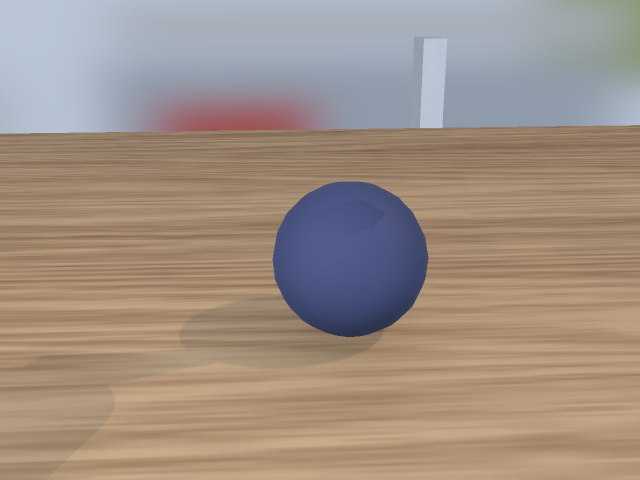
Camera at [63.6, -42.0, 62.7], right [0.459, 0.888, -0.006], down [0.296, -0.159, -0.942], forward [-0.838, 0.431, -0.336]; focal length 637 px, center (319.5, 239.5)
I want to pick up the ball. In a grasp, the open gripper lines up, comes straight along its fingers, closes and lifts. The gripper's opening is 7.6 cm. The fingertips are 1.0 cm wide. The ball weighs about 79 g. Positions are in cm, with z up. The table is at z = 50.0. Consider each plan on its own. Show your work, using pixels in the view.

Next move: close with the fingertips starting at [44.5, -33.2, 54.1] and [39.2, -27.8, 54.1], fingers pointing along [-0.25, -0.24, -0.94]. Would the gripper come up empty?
Open fingertips: [294, 269] and [352, 210]
Their height above the table: 4.1 cm
Way in: clear.
The fingers overlap it by 2.5 cm from their tips.
Width at the pads: 6.0 cm
Once gripped, the pads press on it about 15° from head-on.
Weight: about 79 g
Center of mass: [349, 258]
The pads can hold that.
Answer: No

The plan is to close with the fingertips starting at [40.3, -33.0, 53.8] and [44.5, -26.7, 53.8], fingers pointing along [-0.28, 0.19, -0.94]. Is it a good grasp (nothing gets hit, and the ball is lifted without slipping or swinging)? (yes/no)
Open fingertips: [256, 240] and [442, 246]
Their height above the table: 3.8 cm
Way in: clear.
The fingers overlap it by 2.6 cm from their tips.
Width at the pads: 6.1 cm
Once gripped, the pads press on it about 10° from head-on.
Weight: about 79 g
Center of mass: [349, 258]
The pads can hold that.
Answer: yes

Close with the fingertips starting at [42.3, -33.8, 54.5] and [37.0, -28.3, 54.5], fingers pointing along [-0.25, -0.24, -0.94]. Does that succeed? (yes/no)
Open fingertips: [257, 241] and [320, 191]
Their height above the table: 4.5 cm
Way in: clear.
The fingers overlap it by 1.4 cm from their tips.
They only catch its edge, so the first finger pushes it aside.
Answer: no

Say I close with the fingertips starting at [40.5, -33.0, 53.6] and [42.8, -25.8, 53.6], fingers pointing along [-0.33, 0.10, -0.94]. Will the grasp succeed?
Open fingertips: [258, 247] and [435, 236]
Their height above the table: 3.6 cm
Way in: clear.
The fingers overlap it by 3.0 cm from their tips.
Width at the pads: 6.2 cm
Once gripped, the pads press on it about 15° from head-on.
Weight: about 79 g
Center of mass: [349, 258]
The pads can hold that.
Answer: Yes
